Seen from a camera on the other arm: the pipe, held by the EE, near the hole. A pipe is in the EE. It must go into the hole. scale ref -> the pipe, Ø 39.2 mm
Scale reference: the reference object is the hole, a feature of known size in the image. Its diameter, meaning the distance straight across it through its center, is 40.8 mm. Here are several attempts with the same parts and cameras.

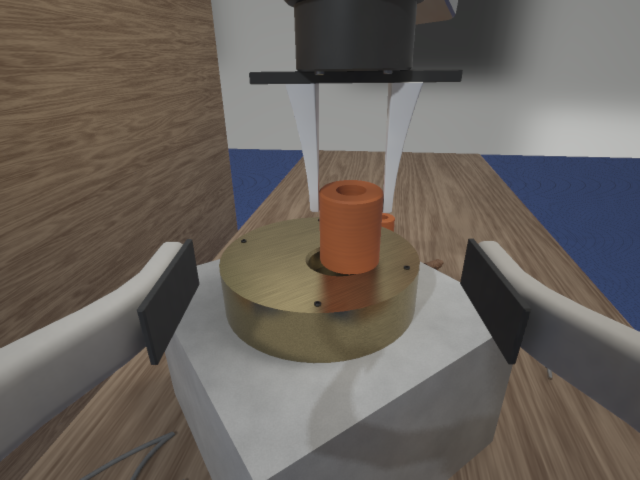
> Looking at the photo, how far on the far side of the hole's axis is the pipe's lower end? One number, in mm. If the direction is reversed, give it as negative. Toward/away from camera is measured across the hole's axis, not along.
-0.3
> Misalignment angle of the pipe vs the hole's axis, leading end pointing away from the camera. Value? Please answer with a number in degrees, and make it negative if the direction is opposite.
2.5
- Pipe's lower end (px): [349, 258]

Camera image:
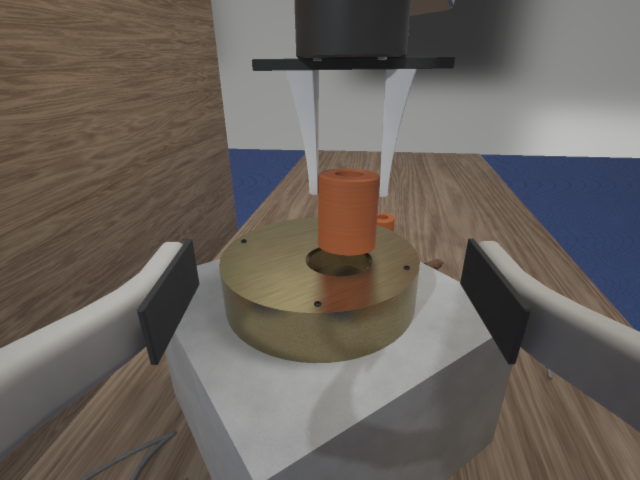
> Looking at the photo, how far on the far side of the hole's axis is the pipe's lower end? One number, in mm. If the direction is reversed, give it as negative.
8.8
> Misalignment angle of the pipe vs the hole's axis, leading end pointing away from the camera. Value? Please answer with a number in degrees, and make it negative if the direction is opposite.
-5.0
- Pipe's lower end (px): [346, 244]

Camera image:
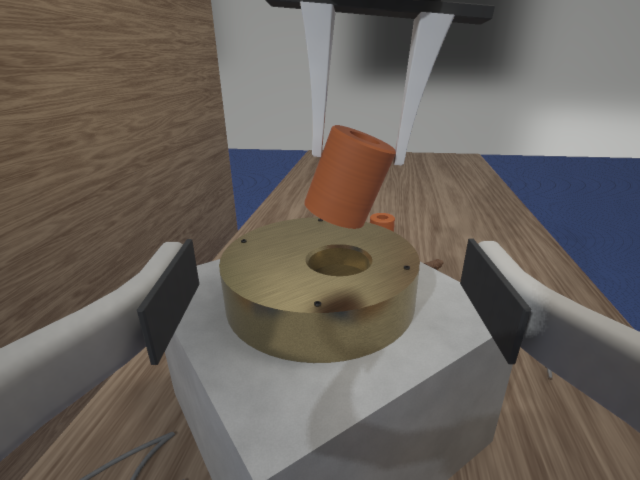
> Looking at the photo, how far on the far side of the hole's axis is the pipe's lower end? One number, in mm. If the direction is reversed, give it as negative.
-6.6
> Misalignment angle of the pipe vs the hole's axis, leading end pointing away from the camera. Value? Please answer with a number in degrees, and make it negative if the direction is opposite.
-0.9
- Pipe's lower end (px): [334, 212]

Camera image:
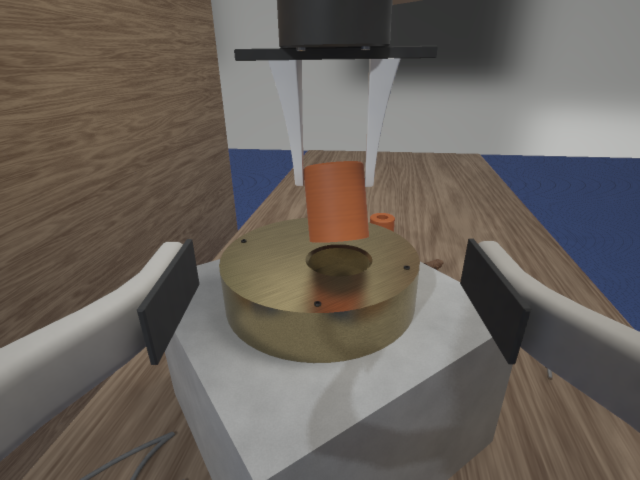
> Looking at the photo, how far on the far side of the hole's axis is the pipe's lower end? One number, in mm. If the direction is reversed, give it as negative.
2.4
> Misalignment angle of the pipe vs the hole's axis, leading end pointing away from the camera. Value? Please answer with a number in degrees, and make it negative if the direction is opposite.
-20.4
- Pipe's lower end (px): [339, 238]

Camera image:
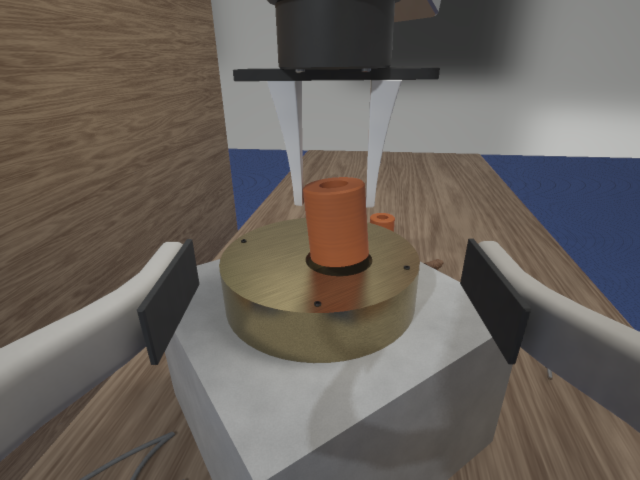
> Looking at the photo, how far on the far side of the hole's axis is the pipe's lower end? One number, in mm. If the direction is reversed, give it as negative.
3.2
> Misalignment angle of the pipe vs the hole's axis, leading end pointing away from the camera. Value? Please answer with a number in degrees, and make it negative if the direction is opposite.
-3.3
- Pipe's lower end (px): [339, 253]

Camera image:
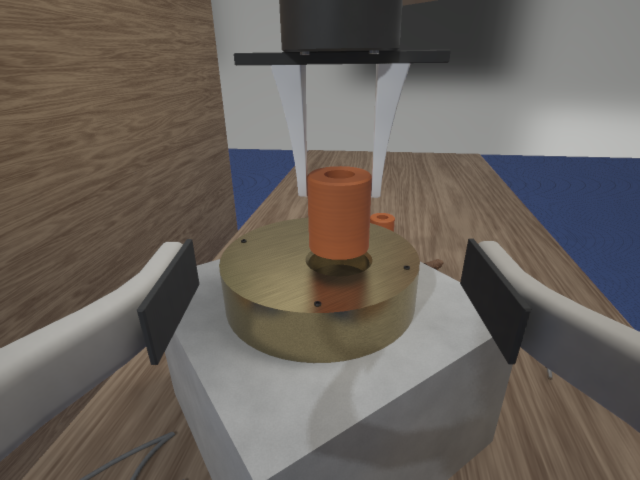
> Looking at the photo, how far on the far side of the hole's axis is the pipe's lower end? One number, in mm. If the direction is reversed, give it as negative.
0.0
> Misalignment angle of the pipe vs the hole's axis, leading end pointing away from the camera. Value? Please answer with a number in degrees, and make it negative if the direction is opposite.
0.0
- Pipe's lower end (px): [338, 245]

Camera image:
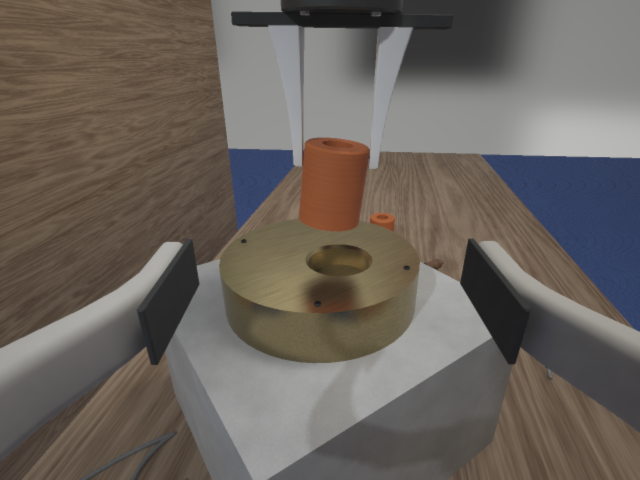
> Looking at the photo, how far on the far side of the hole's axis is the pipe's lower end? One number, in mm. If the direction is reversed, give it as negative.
3.9
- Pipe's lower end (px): [328, 218]

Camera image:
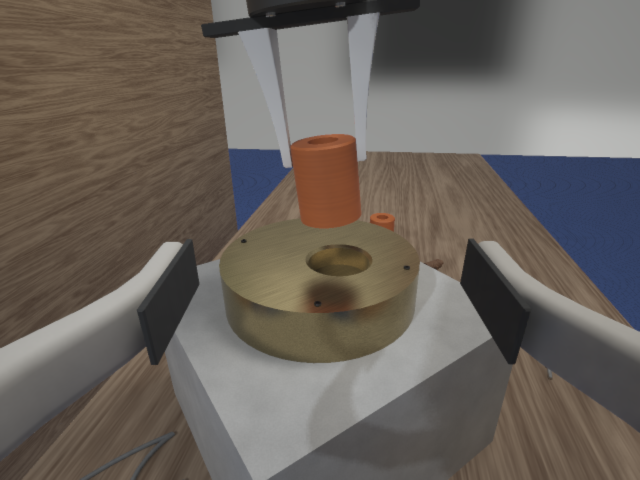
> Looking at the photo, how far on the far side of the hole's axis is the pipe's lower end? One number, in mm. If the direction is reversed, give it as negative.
3.5
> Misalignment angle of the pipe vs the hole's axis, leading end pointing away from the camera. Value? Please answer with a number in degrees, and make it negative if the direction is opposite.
-0.1
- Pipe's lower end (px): [330, 215]
